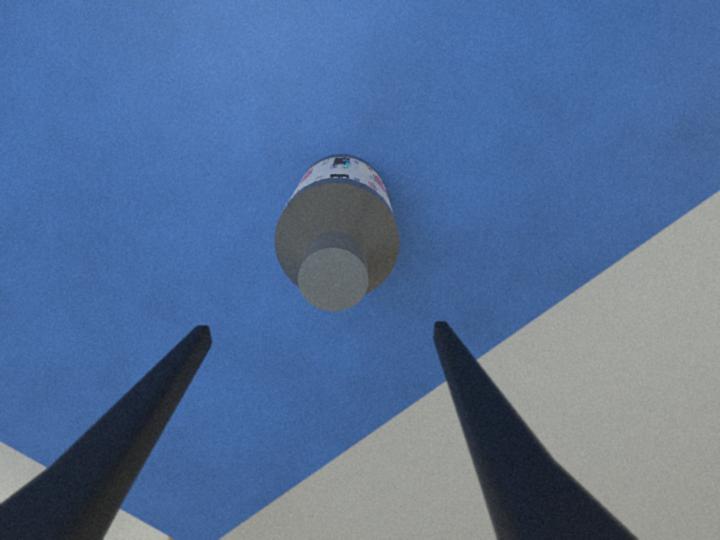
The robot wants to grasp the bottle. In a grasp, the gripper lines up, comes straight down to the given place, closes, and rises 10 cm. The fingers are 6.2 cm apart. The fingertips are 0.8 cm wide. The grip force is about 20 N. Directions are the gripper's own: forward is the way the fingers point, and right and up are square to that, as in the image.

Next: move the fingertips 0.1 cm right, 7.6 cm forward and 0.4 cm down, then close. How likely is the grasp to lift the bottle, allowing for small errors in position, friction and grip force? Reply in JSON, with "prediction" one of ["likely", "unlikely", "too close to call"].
{"prediction": "likely"}

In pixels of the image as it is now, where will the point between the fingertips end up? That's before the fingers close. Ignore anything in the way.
(337, 248)

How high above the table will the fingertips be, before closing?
10.6 cm

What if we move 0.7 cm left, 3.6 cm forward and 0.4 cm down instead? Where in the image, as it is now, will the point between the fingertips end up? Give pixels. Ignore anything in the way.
(309, 286)
